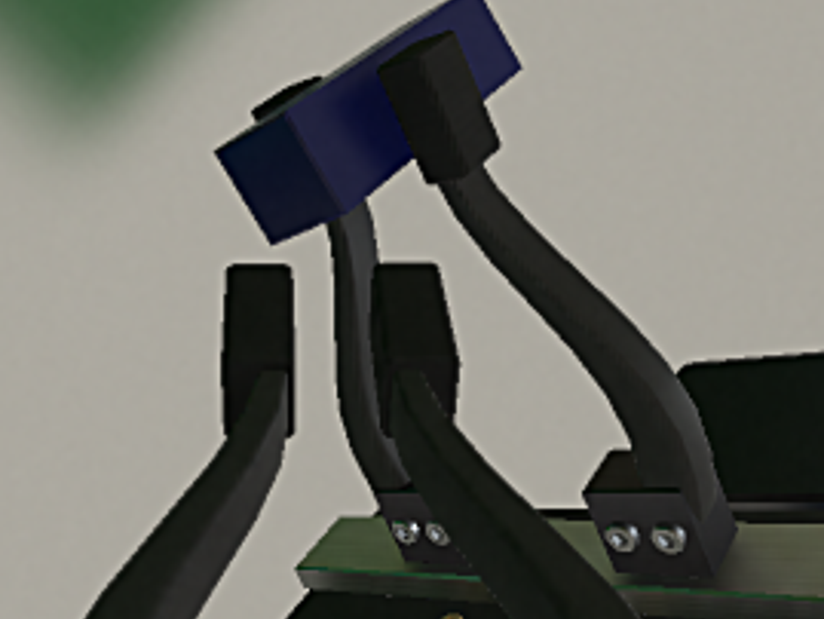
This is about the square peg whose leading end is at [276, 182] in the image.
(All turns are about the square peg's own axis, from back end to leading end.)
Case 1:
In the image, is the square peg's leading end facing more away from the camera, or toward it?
toward
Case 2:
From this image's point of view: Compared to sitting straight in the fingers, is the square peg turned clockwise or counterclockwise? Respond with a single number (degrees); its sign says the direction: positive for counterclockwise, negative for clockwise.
8
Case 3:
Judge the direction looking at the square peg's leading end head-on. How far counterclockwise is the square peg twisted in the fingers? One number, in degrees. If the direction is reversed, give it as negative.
8
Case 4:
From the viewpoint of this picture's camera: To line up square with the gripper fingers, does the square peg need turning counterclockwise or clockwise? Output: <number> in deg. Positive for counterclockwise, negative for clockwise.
-8
